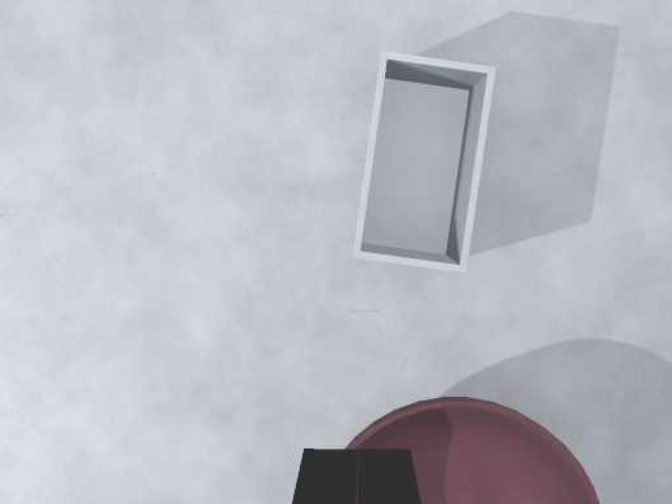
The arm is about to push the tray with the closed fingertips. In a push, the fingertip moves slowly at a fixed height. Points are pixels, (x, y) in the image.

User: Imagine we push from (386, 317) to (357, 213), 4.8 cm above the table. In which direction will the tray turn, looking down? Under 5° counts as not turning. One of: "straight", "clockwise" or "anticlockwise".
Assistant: clockwise
